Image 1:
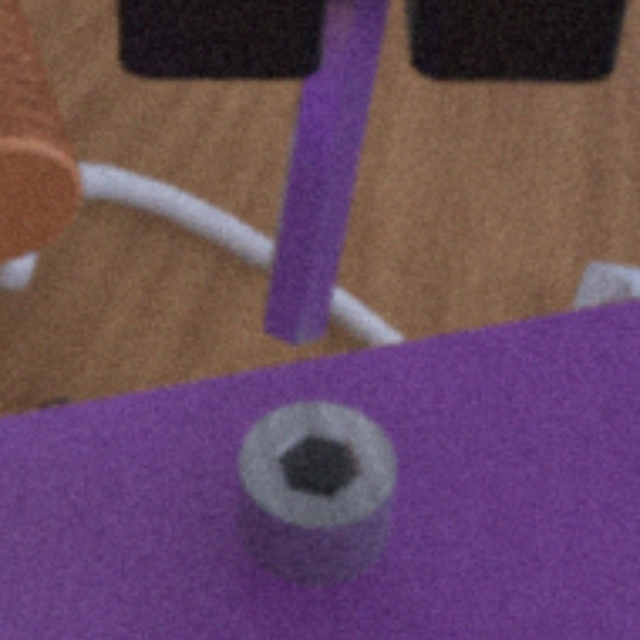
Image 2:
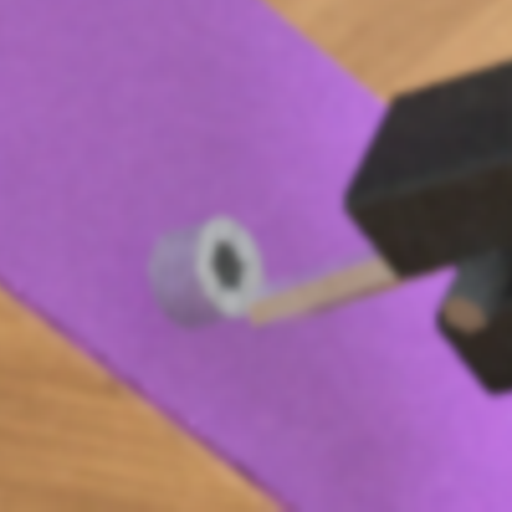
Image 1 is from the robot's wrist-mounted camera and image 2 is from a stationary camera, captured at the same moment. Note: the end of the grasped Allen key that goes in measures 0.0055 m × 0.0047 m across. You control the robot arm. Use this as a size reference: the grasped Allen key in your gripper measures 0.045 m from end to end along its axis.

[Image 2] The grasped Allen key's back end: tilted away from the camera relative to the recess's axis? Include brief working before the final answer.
If it were straight, the grasped Allen key would be seen about 51° from end-on
It's seen about 45° from end-on
Its back end leans 51 - 45 = 6° towards the camera, so its tip points away from the camera
Answer: No

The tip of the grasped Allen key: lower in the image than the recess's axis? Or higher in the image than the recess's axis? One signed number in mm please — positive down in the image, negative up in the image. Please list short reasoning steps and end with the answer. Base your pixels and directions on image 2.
Tip at [261, 311], recess at [229, 266]
Gap along the axis ≈ 7.1 mm
Pushed straight in, it lands at [215, 323]
Its miss has a component of 50.8 px down in the image
Scale that way ≈ 8.52 px/mm
Offset = 50.8 / 8.52 = 6.0 mm
Answer: 6.0

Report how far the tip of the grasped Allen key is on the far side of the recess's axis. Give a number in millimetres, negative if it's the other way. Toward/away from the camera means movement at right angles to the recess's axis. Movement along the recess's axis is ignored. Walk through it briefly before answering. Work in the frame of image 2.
Image 2: tip at [261, 311], recess at [229, 266]
Image 1: tip at [293, 323], recess at [317, 463]
Let g be the gap along the axis, d the offset away from image 2's camera, and s the offset downward in image 2
s ≈ 6.0 mm
In image 2 it looks 2.1 mm out along the axis: 0.78 g + 0.63 d = 2.1
In image 1 it looks 10.4 mm out along the axis: 0.61 g - 0.69 d + 0.39 s = 10.4
Solving: g = 7.1 mm, d = -5.4 mm
Answer: -5.4

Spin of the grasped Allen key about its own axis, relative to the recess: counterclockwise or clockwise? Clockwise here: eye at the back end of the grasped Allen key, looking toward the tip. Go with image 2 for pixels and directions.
Clockwise

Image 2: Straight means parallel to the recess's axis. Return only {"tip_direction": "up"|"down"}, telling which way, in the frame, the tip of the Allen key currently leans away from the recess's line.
{"tip_direction": "down"}
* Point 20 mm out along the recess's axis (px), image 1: [329, 287]
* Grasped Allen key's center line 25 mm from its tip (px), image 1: [338, 72]
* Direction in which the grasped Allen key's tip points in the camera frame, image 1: [-0.08, 0.75, 0.66]
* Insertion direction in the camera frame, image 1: [0.02, 0.72, 0.70]
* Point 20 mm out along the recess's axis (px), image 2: [357, 229]
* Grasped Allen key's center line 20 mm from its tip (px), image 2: [377, 269]
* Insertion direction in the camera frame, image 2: [-0.77, 0.31, 0.56]
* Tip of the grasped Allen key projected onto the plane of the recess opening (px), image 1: [290, 383]

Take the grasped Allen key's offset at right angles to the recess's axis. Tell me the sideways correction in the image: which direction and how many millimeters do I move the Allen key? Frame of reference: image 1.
Right, 2.5 mm

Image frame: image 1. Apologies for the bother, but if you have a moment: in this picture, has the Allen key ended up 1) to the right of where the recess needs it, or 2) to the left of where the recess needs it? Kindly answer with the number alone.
2
